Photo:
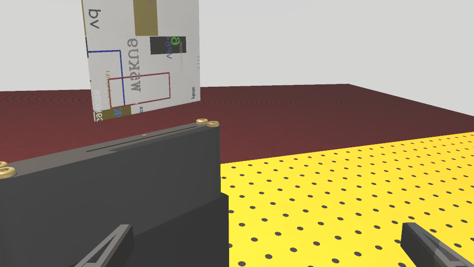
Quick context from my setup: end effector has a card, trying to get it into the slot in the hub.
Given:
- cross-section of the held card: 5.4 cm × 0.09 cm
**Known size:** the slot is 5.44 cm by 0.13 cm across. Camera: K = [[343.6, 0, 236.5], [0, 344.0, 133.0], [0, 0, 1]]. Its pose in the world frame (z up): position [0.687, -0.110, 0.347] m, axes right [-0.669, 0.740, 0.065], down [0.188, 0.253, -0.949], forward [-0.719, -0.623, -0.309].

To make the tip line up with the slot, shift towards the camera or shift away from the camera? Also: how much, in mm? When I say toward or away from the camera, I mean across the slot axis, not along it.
Towards, 2 mm

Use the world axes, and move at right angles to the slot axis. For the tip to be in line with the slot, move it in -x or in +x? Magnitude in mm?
+x, 4 mm

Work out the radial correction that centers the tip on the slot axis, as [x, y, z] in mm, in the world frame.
[3.6, 0.1, 0.0]

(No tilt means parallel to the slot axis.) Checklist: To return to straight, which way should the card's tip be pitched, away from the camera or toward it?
The tip should be pitched 2.5° toward the camera.

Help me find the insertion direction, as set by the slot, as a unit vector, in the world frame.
[0.00, 0.09, -1.00]

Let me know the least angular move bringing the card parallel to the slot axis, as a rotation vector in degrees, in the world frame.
[2, -1, 0]

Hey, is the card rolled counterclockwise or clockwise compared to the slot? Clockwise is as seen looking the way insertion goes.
Counterclockwise

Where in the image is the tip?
[154, 109]

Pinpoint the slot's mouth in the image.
[149, 137]

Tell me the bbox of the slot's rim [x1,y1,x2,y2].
[88, 126, 196, 151]

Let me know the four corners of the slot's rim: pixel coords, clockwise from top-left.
[88, 150], [194, 126], [196, 126], [89, 151]

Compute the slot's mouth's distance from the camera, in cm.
15.1 cm

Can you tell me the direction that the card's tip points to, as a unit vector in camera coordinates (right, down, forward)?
[-0.02, 0.96, 0.29]

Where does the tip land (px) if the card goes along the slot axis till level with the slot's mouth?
[156, 135]
